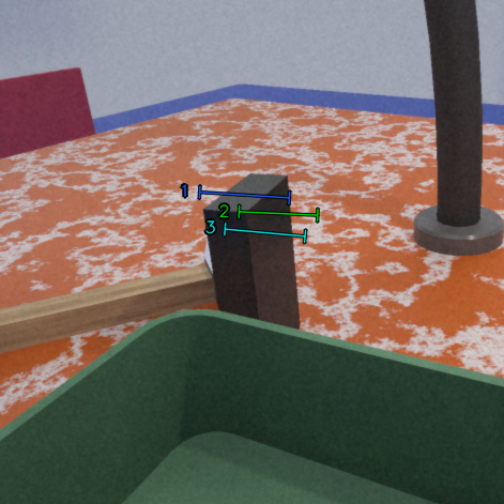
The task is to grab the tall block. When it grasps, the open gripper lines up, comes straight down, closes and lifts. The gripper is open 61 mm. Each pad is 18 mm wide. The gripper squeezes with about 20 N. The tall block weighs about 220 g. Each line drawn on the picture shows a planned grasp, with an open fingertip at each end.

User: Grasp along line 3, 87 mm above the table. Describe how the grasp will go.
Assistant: It's held firmly, and lifts cleanly.
